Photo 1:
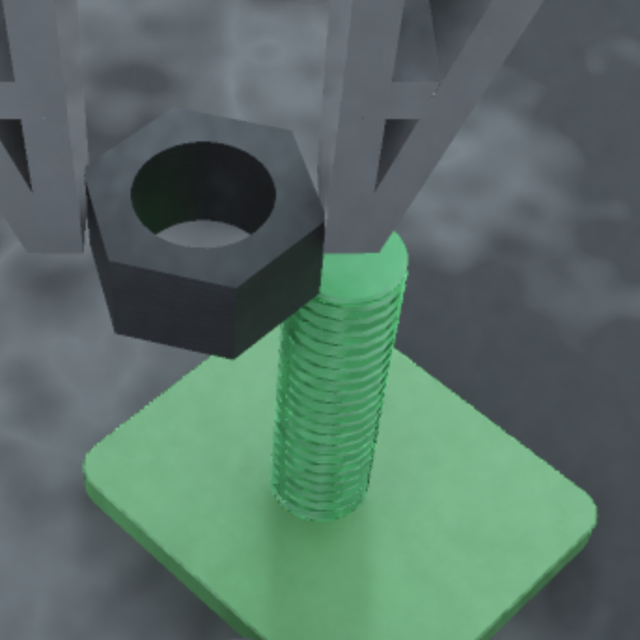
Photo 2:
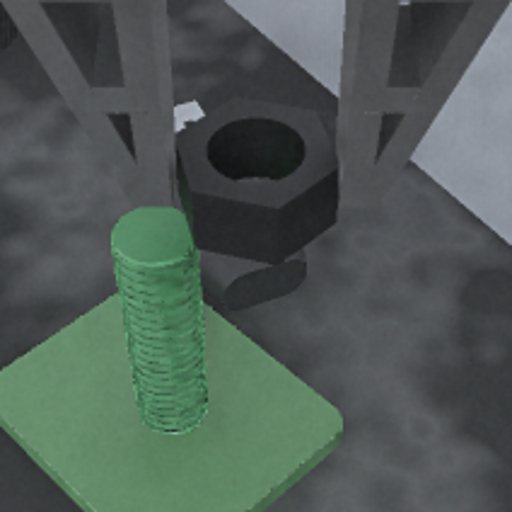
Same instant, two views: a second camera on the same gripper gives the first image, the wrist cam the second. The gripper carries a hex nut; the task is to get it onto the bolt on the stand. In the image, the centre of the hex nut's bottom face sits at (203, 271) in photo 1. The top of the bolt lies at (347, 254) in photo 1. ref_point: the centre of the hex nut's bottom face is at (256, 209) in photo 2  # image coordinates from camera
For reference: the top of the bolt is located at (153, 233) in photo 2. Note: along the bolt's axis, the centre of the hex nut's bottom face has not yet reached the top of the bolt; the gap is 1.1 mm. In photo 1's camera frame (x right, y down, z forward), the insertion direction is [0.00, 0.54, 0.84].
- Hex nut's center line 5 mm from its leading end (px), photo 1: (203, 226)
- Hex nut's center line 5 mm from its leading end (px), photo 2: (256, 175)
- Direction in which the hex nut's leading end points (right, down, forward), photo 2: [0.00, 0.61, 0.79]
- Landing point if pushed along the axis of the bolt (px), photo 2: (256, 216)
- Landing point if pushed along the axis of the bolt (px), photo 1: (203, 280)

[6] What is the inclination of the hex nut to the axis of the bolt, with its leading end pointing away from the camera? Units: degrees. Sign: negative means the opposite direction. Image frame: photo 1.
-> 0

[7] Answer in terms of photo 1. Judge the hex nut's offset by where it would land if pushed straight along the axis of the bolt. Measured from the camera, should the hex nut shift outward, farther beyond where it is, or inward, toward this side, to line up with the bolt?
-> Outward

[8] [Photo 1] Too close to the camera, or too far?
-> Too close.
